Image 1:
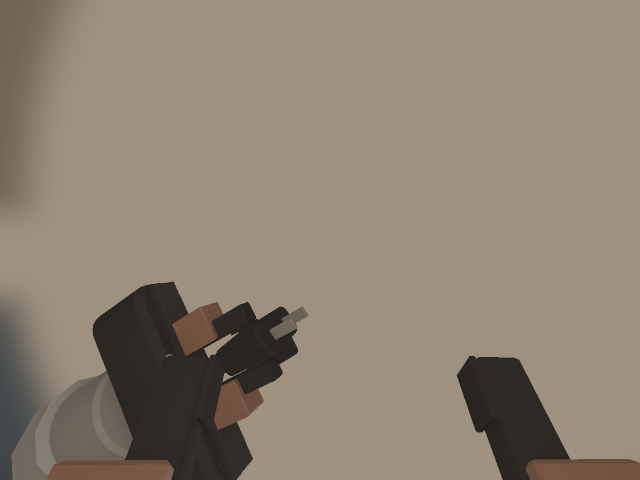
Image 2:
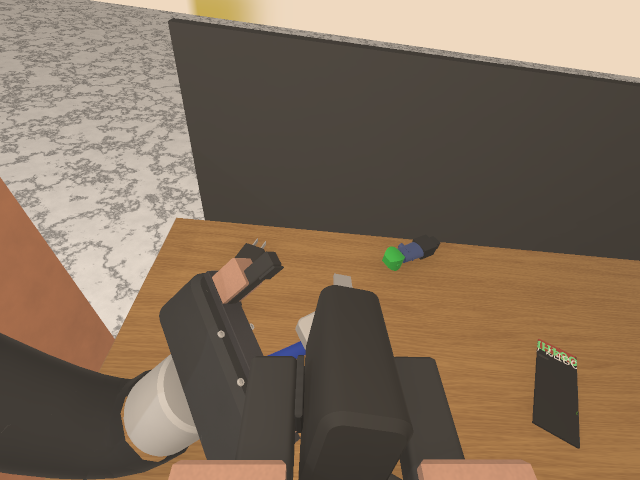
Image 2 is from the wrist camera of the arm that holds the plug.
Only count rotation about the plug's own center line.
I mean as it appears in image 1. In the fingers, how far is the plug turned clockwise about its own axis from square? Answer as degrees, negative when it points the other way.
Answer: -11
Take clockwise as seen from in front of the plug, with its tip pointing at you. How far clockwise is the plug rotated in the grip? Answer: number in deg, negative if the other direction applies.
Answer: -11
